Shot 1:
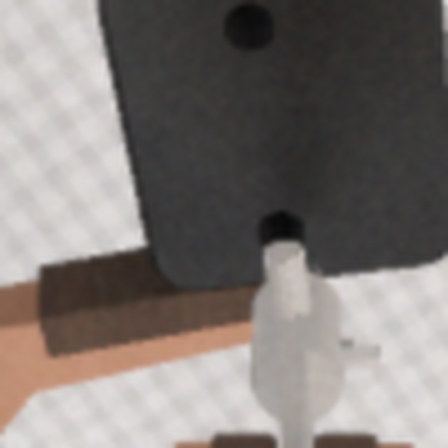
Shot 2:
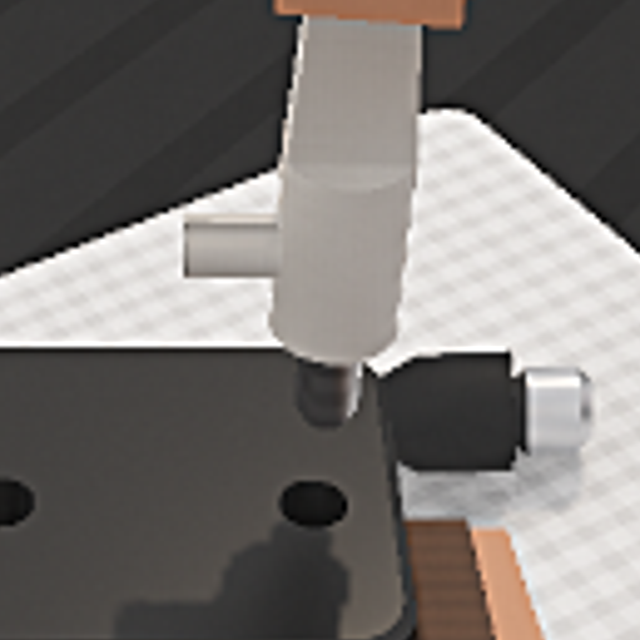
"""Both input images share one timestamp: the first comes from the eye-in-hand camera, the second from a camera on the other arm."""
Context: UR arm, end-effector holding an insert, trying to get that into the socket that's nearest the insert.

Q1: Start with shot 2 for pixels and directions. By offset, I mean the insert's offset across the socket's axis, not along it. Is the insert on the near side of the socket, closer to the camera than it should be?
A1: No
